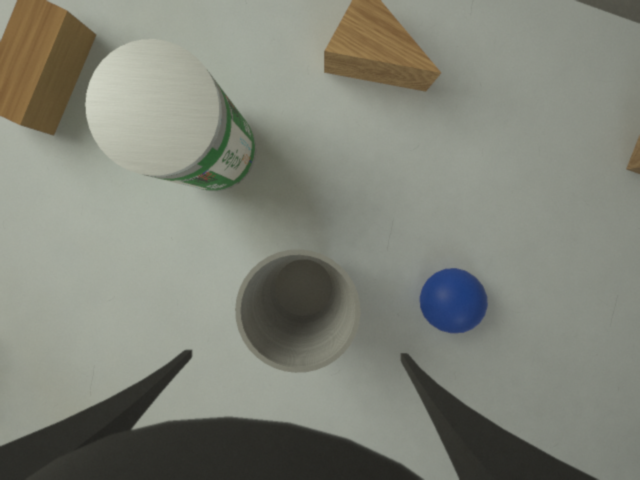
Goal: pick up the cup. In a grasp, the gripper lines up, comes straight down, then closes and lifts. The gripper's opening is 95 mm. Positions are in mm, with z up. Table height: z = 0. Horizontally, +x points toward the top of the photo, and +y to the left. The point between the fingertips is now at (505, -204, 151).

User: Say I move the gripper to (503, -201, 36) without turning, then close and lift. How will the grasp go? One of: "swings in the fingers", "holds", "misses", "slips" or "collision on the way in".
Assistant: holds

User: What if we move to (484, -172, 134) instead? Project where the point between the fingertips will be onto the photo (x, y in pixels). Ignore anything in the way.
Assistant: (237, 382)

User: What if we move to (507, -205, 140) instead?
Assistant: (299, 342)

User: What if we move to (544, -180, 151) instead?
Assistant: (243, 271)

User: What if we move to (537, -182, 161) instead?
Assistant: (243, 291)
